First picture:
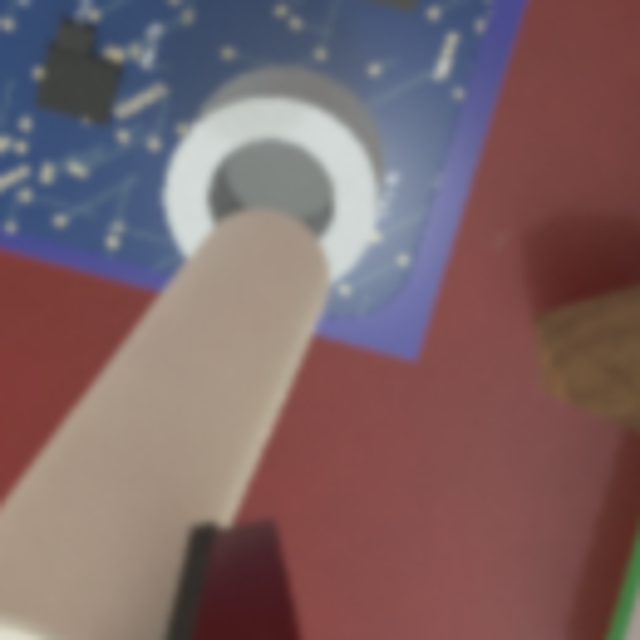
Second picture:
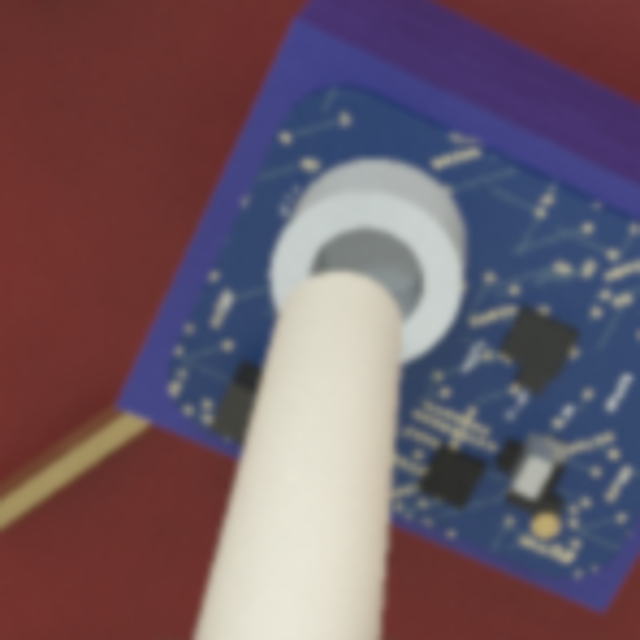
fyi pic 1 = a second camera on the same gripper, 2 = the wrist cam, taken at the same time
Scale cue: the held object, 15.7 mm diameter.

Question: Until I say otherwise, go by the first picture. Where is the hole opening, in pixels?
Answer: [271, 200]

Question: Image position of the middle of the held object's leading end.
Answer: [261, 275]

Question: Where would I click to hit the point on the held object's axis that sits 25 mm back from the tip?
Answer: [216, 354]

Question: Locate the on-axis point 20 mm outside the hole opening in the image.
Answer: [251, 256]

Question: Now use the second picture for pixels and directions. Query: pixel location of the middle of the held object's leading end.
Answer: [340, 328]

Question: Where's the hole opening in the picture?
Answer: [366, 281]

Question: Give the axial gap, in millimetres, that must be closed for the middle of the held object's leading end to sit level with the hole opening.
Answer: 21.3 mm

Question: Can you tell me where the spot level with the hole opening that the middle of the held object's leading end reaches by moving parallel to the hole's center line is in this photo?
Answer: [359, 268]

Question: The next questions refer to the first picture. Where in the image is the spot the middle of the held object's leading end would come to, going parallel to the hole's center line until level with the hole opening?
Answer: [282, 213]

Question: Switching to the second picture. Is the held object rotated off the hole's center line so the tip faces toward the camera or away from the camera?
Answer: Toward

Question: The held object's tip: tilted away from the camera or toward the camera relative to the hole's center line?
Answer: Toward

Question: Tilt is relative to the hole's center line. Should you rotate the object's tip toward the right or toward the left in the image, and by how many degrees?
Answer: Toward the right, 4°

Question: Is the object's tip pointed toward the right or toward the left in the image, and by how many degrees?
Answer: Toward the left, 4°

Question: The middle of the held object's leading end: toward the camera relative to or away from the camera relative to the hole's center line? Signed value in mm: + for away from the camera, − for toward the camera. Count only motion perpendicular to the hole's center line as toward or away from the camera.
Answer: -1.6

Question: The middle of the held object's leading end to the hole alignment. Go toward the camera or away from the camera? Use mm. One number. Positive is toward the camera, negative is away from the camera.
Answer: -1.6
